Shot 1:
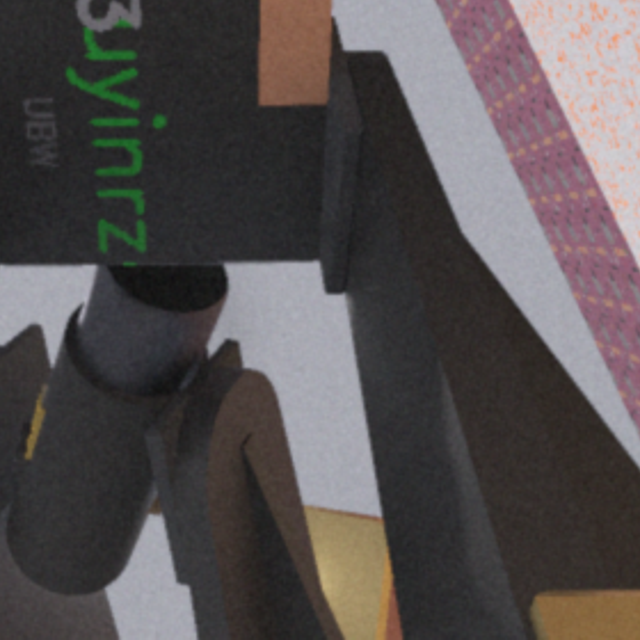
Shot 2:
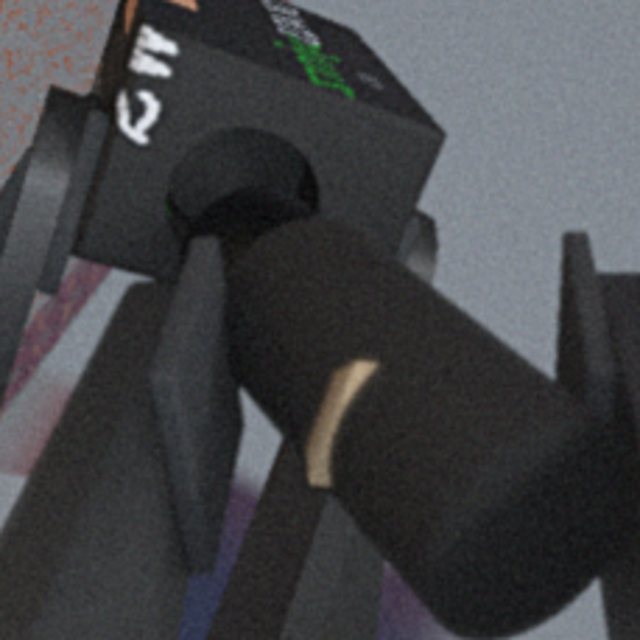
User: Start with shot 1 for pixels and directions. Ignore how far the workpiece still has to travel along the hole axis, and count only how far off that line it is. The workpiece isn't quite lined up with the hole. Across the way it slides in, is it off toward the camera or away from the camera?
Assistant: toward

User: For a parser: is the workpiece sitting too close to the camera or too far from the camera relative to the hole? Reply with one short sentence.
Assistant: It is too close to the camera.

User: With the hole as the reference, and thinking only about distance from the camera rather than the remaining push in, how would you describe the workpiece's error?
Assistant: Closer to the camera than the target

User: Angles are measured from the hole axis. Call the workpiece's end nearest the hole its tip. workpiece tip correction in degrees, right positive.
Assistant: -17.3

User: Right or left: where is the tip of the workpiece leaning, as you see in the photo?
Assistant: right

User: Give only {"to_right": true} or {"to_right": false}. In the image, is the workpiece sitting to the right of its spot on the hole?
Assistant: {"to_right": false}

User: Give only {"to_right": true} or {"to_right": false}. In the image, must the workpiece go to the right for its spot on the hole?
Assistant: {"to_right": true}

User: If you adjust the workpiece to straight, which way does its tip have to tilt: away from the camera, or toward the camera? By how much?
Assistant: Away from the camera, 4.9 degrees

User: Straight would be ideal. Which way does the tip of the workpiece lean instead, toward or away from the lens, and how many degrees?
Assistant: Toward the lens, 4.9°

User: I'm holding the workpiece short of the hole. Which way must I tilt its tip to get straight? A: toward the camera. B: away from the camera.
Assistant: B
